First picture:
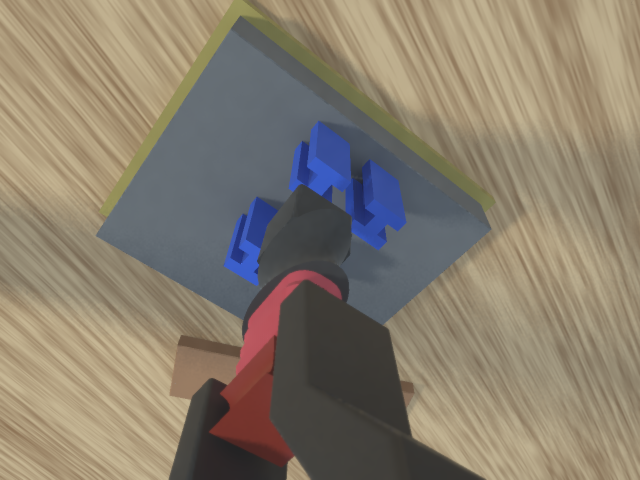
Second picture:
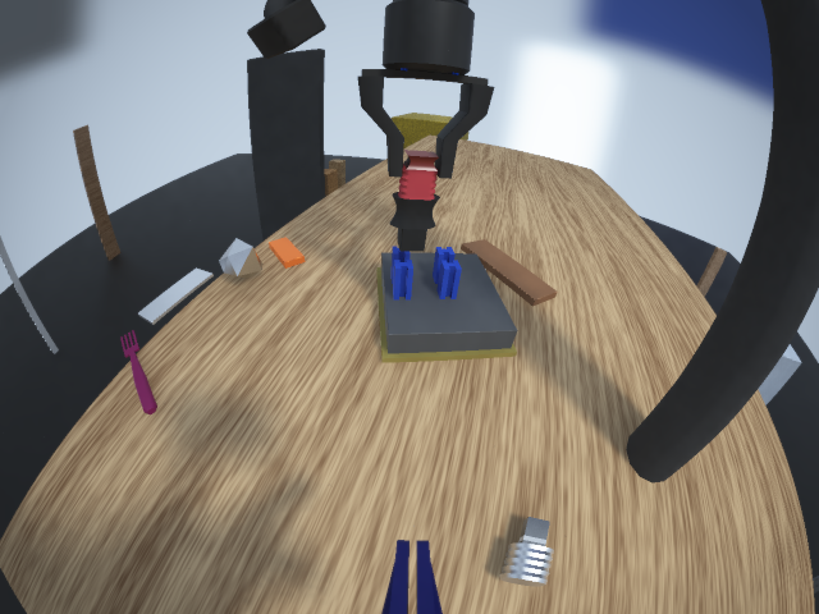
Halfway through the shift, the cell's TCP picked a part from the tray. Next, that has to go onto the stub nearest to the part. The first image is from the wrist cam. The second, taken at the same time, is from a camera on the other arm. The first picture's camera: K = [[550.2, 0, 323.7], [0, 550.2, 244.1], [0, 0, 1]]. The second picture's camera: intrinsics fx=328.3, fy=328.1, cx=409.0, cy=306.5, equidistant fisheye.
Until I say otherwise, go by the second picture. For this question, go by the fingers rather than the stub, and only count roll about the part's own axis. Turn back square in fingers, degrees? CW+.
+2°
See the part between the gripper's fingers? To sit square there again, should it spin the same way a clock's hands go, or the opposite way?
It should spin the same way as a clock's hands, by 2°.
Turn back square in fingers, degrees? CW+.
+2°
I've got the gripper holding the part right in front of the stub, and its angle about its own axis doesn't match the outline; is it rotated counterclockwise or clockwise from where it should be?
It's rotated 2° counterclockwise from where it should be.
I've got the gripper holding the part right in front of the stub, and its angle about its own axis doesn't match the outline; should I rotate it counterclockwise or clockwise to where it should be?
Rotate it 2° clockwise.
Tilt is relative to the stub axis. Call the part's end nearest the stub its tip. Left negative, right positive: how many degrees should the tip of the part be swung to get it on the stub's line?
2°
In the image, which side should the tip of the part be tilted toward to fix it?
Right
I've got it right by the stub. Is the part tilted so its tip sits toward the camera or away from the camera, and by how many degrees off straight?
Tip away from the camera, 2°
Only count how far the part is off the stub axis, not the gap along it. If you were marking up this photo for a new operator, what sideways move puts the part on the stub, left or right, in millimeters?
Left, 4.5 mm
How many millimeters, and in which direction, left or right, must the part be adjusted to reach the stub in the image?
4.5 mm, left
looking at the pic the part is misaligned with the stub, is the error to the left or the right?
to the right
